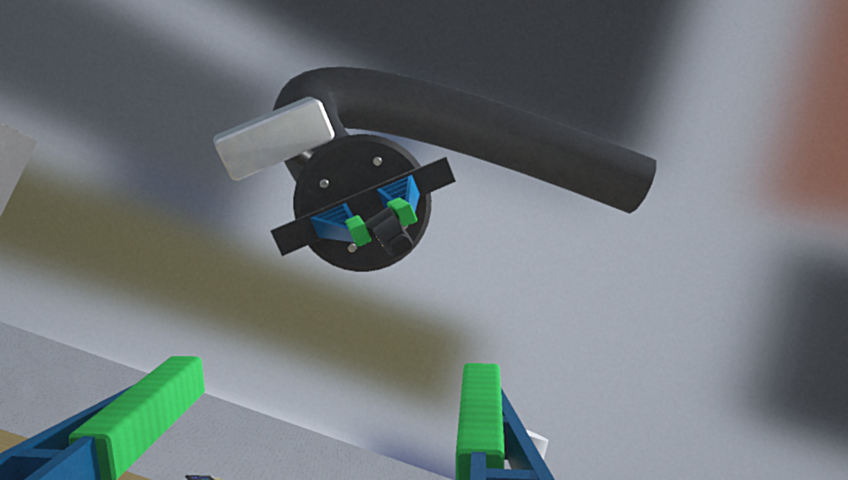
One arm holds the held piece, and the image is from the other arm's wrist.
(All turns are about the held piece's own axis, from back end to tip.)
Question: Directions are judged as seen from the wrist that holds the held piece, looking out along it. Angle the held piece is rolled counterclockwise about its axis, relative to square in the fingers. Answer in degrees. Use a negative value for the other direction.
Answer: -11
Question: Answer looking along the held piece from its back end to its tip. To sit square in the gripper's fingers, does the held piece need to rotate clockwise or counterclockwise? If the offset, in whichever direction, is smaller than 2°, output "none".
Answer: Counterclockwise
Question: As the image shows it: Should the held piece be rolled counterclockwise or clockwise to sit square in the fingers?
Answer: Clockwise
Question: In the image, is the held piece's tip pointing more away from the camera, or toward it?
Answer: Toward
